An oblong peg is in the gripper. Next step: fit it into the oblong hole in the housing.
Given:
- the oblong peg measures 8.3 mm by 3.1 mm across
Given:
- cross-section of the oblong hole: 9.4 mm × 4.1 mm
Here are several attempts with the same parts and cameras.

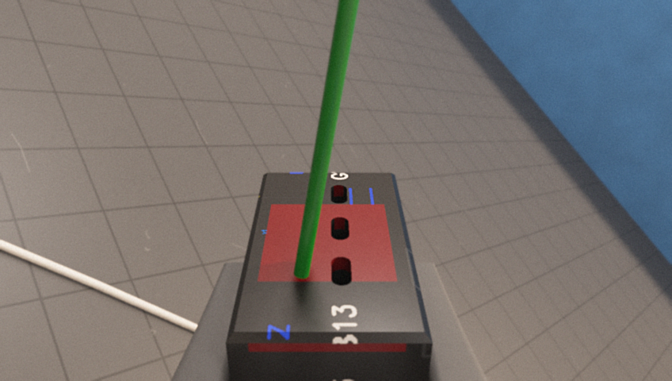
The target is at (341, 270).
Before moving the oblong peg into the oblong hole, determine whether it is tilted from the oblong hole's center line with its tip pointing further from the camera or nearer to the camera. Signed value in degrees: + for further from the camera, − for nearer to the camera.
0.3
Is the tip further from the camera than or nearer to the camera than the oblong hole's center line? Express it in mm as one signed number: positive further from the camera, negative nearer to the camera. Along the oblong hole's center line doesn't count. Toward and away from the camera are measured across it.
0.0
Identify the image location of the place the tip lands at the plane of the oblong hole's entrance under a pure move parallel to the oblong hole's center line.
(302, 271)
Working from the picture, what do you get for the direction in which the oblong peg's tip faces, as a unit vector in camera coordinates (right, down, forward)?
[-0.16, 0.86, 0.48]

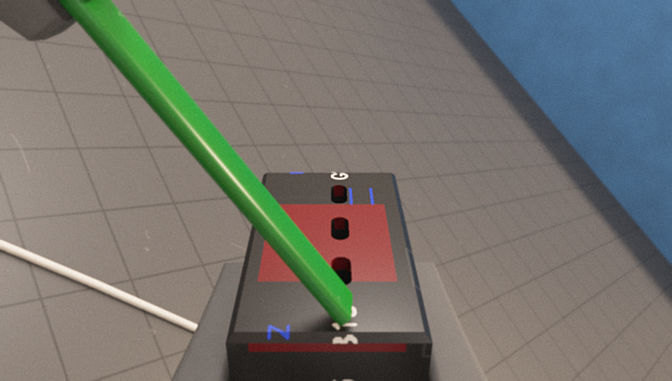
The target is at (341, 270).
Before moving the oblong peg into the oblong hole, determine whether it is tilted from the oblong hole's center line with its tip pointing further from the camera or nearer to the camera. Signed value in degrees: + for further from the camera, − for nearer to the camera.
-1.8
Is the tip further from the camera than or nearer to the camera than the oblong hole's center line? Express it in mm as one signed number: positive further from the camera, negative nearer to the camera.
-13.5
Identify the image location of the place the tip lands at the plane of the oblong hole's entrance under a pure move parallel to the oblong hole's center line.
(344, 317)
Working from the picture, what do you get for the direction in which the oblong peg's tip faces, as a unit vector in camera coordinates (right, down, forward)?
[0.57, 0.74, 0.36]

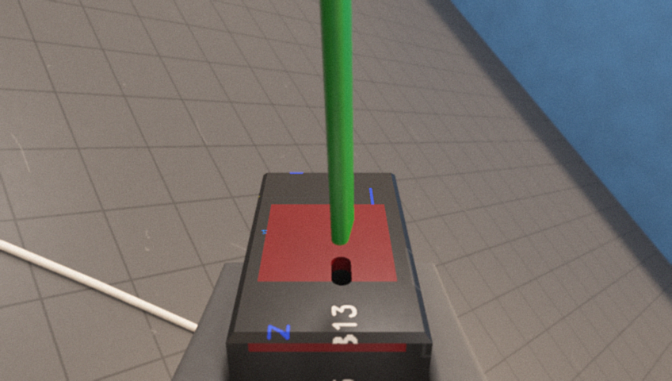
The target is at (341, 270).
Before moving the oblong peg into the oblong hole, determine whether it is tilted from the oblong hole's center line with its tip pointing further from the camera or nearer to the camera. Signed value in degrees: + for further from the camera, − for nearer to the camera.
9.8
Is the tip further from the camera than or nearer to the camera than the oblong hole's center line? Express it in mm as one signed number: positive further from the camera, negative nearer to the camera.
-6.3
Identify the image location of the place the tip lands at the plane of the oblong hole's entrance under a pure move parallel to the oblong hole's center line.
(342, 291)
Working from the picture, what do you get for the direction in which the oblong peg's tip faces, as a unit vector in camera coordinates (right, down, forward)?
[0.04, 0.78, 0.62]
